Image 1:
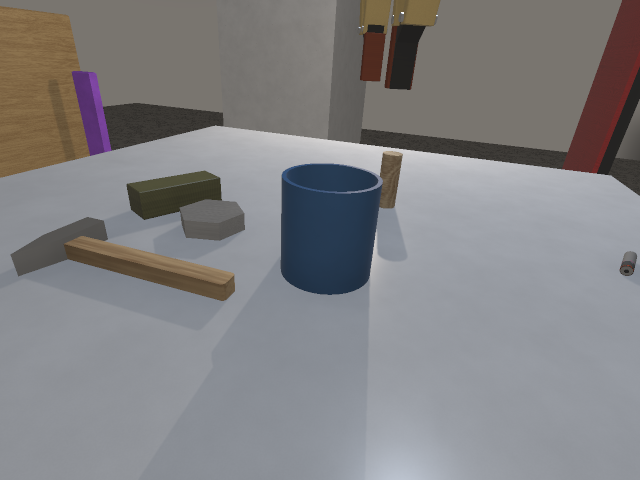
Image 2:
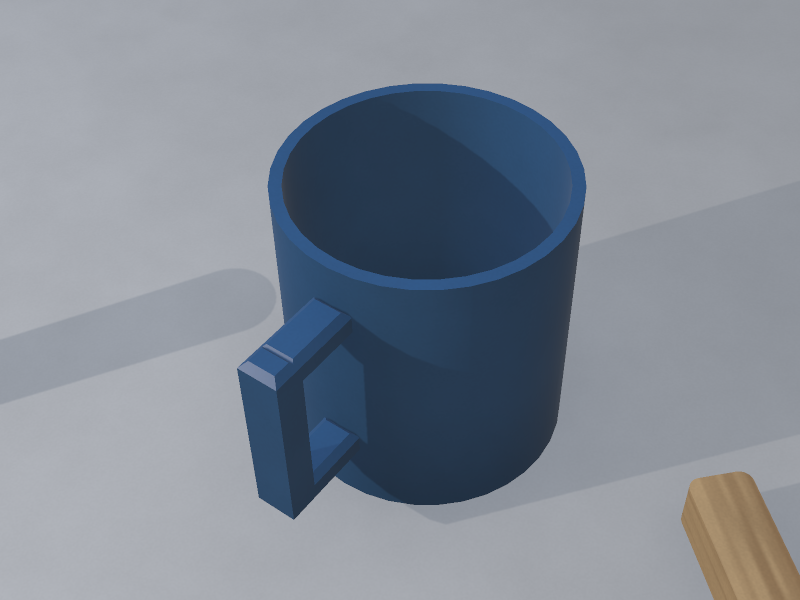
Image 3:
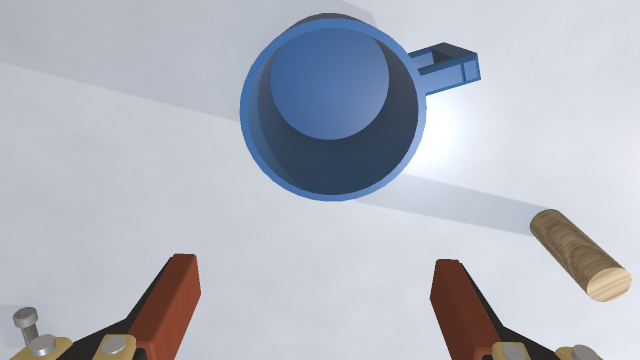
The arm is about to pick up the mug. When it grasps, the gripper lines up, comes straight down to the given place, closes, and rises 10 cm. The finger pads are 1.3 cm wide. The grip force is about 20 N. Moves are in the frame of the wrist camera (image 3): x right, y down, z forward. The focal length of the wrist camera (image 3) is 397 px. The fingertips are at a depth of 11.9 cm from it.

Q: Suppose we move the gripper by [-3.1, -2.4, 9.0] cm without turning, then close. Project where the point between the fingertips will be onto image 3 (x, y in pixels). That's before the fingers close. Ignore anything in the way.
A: [258, 189]

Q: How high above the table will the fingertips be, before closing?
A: 6.4 cm

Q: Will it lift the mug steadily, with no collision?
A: No.

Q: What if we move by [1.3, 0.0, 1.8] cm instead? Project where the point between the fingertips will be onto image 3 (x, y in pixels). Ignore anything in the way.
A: [355, 264]

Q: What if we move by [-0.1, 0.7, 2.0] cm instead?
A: [314, 283]

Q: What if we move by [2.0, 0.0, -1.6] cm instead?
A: [391, 292]

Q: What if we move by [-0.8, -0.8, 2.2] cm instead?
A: [295, 238]
